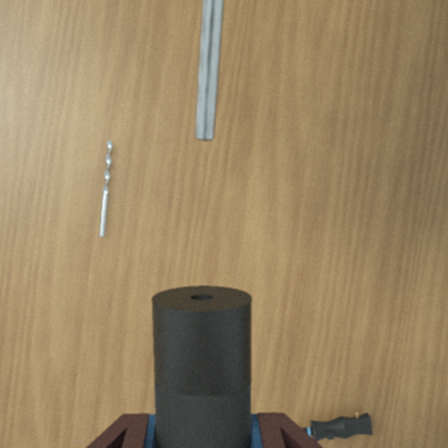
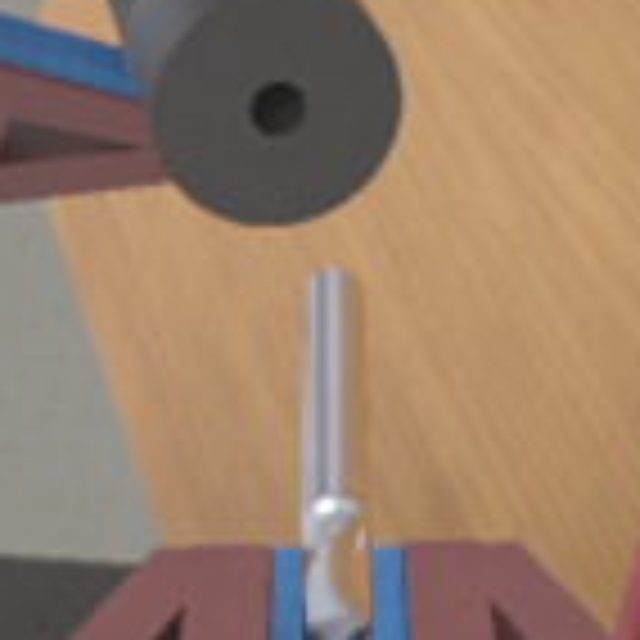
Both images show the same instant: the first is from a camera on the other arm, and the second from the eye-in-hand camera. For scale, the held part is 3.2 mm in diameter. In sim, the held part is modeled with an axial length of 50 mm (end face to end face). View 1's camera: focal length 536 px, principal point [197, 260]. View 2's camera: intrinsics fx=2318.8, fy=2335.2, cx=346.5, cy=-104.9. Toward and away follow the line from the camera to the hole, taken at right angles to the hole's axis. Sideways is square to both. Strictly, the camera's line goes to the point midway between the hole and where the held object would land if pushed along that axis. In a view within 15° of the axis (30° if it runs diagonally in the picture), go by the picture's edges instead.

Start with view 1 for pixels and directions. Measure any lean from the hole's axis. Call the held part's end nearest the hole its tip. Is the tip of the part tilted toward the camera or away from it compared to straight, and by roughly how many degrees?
Away from the camera, 11°
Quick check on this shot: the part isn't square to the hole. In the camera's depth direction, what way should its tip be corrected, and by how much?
Toward the camera, 11°
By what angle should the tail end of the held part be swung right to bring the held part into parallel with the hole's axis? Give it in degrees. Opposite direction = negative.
-4
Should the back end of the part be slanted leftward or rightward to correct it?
It should be slanted leftward.
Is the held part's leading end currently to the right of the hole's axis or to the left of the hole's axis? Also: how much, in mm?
Right, 1 mm
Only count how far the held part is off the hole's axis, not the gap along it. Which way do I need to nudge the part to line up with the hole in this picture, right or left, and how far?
Left, 1 mm
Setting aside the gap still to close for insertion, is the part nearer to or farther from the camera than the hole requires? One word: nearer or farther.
nearer
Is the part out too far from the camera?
No
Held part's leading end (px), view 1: [203, 139]
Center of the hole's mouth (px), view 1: [201, 297]
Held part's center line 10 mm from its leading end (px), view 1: [208, 70]
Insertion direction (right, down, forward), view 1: [0.01, 0.98, 0.19]
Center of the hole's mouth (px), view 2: [278, 109]
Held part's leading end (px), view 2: [334, 292]
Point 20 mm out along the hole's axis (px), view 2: [343, 245]
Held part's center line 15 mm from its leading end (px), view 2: [336, 442]
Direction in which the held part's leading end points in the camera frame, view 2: [-0.01, -0.31, 0.95]
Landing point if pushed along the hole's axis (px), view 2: [254, 113]
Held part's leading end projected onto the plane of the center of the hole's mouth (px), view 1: [205, 299]
